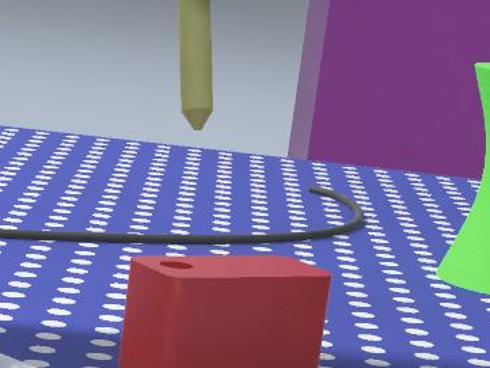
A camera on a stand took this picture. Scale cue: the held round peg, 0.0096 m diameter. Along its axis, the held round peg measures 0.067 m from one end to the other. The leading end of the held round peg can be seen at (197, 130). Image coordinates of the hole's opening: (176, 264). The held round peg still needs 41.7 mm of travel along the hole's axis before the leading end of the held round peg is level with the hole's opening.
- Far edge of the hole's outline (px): (176, 261)
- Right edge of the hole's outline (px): (193, 266)
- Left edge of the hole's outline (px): (159, 263)
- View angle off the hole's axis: 79°
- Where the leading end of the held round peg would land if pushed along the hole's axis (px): (180, 266)
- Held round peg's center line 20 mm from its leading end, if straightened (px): (206, 62)
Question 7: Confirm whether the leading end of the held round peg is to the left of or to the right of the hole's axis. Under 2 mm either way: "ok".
ok
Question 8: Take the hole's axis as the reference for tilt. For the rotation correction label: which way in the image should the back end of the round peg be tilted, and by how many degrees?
Right, 9°
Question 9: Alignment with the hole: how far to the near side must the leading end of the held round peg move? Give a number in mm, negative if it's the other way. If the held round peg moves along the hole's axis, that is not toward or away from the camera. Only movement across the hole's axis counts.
-1.4
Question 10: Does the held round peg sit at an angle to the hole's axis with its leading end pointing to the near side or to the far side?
Near side
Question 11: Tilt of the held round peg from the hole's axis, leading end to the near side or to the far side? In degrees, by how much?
15° to the near side
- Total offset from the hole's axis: 1.9 mm
